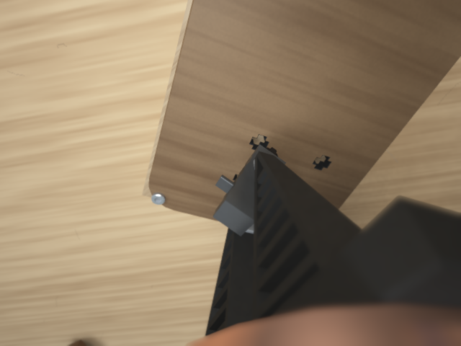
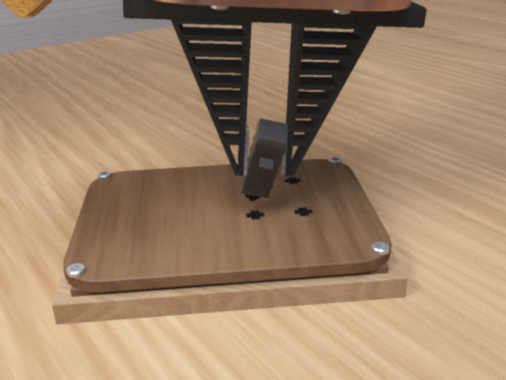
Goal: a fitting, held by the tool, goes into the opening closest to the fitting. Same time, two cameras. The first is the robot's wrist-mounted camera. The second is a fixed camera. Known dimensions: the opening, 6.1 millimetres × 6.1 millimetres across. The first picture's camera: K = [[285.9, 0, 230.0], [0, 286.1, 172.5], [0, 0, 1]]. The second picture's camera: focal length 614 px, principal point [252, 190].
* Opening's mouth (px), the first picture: [259, 143]
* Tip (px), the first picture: [271, 151]
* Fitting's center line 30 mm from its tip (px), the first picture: [237, 212]
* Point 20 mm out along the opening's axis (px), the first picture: [265, 176]
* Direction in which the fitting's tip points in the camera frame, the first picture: [0.41, -0.60, 0.69]
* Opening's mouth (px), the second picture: [255, 214]
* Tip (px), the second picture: [251, 197]
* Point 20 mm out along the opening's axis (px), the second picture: [253, 163]
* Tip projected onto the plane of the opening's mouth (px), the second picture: [252, 210]
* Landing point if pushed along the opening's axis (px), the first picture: [269, 144]

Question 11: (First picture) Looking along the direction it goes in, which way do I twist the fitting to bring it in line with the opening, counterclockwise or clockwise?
Twist it 7° counterclockwise.

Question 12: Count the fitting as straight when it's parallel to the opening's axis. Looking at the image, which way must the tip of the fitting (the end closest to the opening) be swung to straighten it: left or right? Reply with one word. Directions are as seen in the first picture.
left

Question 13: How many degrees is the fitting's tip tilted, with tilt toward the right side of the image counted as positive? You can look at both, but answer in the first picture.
25°

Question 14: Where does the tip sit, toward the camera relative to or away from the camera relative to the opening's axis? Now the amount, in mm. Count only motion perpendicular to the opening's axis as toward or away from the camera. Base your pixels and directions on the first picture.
Away, 1.4 mm

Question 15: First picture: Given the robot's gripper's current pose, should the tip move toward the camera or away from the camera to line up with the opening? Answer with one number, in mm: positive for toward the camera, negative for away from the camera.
1.4

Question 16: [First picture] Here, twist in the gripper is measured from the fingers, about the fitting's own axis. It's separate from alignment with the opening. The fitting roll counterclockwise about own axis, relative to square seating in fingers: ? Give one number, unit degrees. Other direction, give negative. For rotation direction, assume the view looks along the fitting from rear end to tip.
-7

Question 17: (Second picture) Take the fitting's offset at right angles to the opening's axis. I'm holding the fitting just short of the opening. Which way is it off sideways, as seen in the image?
Left.

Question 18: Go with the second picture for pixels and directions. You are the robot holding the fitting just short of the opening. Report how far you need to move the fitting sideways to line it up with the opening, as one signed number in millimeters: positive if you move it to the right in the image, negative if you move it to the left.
+1.1 mm
